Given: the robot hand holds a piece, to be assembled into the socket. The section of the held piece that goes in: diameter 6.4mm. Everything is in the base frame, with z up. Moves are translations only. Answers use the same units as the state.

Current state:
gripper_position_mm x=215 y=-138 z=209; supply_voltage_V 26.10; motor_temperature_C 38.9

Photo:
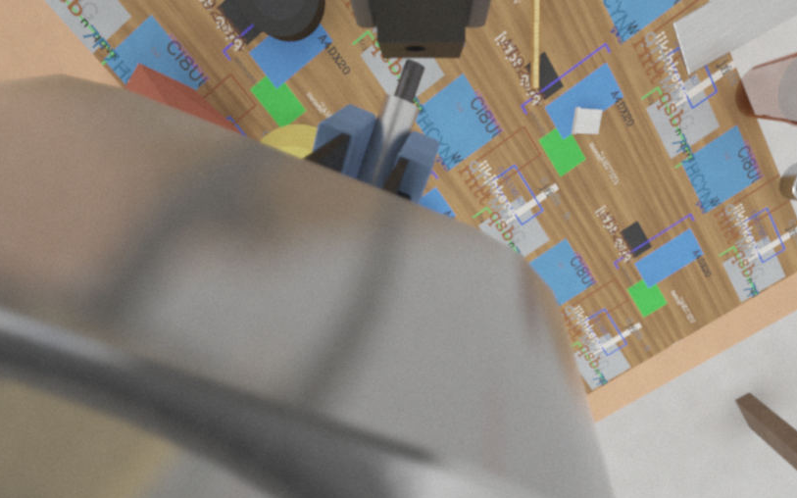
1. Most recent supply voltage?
26.10 V
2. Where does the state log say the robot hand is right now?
x=215 y=-138 z=209
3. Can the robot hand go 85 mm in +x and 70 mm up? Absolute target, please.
x=300 y=-138 z=279
